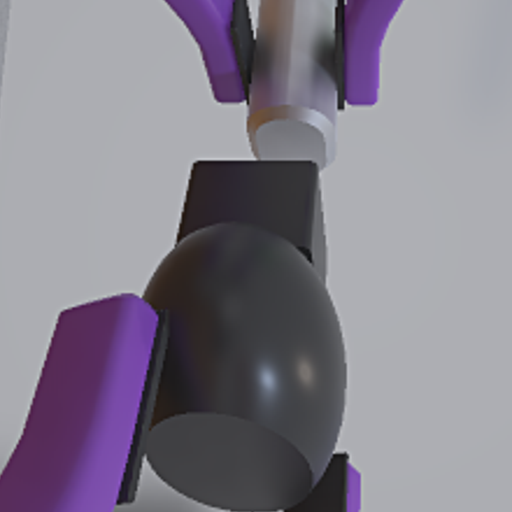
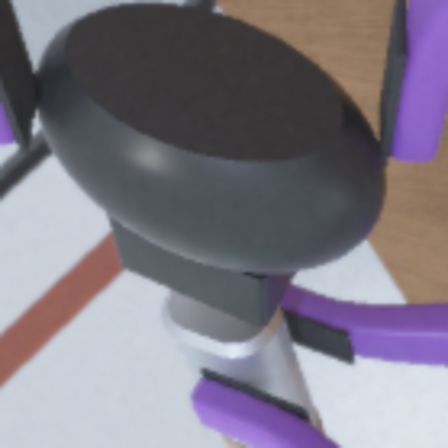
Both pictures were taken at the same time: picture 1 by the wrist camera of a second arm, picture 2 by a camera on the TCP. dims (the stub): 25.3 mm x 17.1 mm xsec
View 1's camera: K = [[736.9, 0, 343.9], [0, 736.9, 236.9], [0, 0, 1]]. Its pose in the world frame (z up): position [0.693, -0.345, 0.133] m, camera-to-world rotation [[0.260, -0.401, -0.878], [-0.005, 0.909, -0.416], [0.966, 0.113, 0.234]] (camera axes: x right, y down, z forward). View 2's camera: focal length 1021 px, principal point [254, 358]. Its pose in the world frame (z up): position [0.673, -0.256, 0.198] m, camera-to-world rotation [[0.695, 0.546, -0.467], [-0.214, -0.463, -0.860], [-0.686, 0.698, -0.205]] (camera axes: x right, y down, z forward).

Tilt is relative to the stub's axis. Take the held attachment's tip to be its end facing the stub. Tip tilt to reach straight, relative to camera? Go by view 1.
12.2° toward the camera.
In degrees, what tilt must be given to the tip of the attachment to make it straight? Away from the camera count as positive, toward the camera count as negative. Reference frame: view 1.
-12.2°
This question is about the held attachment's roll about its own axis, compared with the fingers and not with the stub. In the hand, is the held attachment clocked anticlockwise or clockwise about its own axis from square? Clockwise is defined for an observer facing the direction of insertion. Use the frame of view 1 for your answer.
Clockwise
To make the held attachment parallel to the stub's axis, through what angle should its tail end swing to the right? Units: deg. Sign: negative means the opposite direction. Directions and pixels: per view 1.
1.6
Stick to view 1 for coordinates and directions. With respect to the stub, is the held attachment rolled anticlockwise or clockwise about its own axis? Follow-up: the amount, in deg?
Anticlockwise, 1.9°
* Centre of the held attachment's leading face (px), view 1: [265, 214]
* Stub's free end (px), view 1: [291, 149]
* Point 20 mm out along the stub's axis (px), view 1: [284, 242]
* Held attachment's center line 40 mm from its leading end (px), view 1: [238, 417]
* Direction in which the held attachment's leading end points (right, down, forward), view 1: [0.04, -0.80, 0.60]
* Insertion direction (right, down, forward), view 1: [0.03, -0.91, 0.41]
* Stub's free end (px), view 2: [218, 308]
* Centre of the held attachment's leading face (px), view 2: [217, 251]
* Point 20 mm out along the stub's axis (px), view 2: [192, 249]
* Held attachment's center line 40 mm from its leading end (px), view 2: [204, 115]
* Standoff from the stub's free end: 15.1 mm
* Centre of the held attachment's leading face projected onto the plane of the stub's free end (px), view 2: [236, 295]
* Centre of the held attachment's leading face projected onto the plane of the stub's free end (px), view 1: [271, 144]
